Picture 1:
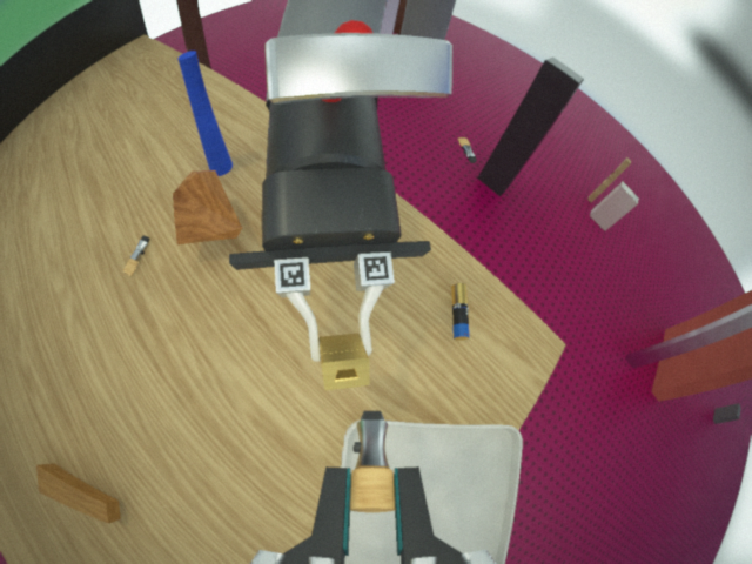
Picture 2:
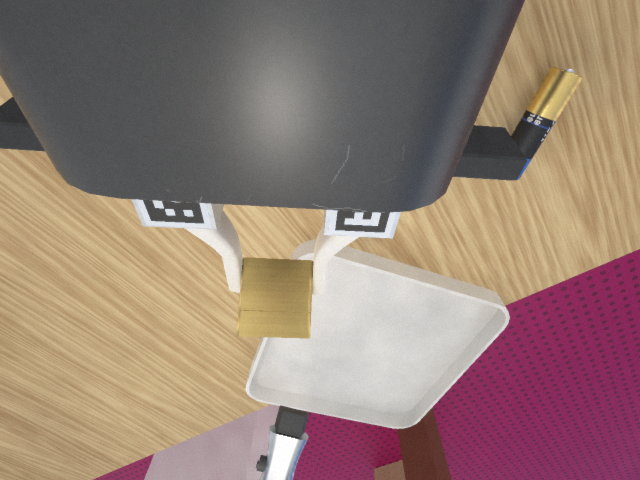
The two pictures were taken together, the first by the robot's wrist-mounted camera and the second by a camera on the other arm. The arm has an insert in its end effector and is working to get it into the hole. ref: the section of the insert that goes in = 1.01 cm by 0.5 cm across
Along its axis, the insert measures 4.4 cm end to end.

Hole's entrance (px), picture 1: (346, 374)
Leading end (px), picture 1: (372, 414)
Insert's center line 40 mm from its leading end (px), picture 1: (372, 499)
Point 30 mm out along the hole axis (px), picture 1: (358, 419)
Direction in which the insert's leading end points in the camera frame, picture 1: [-0.01, -0.42, 0.91]
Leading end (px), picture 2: (294, 411)
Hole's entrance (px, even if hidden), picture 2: (275, 336)
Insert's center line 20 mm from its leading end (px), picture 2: (277, 476)
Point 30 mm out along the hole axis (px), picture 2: (269, 438)
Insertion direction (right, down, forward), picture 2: [0.03, -0.98, 0.21]
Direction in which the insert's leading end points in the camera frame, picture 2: [0.25, -0.96, 0.15]
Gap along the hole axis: 23 mm
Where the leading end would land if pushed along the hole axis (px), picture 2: (298, 336)
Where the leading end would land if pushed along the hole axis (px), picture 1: (361, 381)
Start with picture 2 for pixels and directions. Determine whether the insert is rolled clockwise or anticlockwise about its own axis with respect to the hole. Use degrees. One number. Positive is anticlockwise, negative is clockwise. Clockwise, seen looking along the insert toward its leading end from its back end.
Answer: 0
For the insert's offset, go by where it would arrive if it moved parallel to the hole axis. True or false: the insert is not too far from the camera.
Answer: False
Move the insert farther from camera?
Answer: No
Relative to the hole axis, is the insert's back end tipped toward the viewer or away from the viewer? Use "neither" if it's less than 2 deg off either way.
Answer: Away
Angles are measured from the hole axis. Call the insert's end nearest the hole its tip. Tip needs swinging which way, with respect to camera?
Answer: Away from the camera.
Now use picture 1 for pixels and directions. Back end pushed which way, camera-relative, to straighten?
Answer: Toward the camera.
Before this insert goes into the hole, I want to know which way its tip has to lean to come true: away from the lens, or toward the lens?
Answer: Away from the lens
